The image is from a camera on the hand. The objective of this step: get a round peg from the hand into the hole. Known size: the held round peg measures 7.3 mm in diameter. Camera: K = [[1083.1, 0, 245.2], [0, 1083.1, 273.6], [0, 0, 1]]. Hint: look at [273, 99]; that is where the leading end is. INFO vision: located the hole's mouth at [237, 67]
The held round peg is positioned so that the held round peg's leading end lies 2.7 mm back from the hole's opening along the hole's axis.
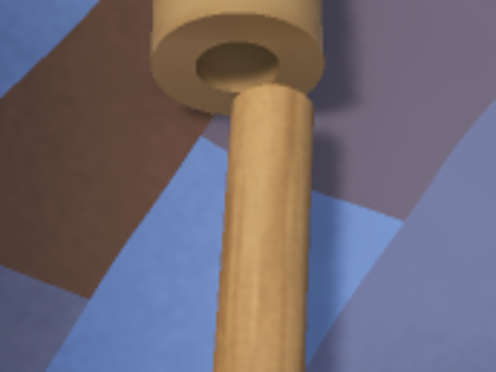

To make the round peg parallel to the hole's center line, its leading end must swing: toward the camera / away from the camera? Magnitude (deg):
0.0 degrees

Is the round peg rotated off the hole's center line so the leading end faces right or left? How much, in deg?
Right, 3.9 degrees

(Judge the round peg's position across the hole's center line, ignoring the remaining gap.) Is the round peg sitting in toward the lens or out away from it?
out

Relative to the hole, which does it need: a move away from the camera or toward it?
toward

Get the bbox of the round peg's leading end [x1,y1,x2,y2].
[244, 82, 303, 115]

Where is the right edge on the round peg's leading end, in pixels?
[303, 100]

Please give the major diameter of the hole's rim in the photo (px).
84 px

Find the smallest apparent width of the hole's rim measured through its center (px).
50 px

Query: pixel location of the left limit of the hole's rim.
[195, 68]

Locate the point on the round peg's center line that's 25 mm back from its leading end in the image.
[259, 365]

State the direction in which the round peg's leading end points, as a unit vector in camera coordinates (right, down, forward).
[0.06, -0.91, 0.42]

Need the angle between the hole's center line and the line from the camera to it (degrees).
54.5 degrees

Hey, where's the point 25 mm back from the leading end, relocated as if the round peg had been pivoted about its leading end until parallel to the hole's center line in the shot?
[280, 365]

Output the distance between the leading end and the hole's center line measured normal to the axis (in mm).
3.3 mm
